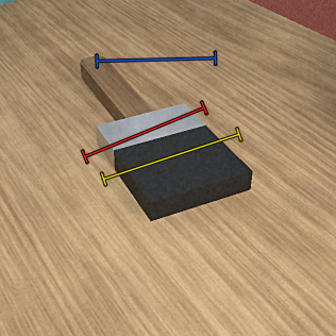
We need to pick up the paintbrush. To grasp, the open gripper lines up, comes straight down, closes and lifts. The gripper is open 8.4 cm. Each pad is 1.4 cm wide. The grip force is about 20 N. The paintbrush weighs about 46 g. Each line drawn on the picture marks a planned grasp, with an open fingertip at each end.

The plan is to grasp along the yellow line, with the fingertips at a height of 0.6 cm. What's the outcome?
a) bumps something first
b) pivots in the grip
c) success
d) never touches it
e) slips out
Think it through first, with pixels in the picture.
Open fingertips: (103, 179) and (238, 134)
Way in: clear.
The fingers overlap it by 0.6 cm from their tips.
Width at the pads: 5.6 cm
Once gripped, the pads press on it head-on.
Weight: about 46 g
Center of mass: (148, 132), 2.7 cm horizontally from the middle of where it's gripped
The pads can hold that.
Answer: c
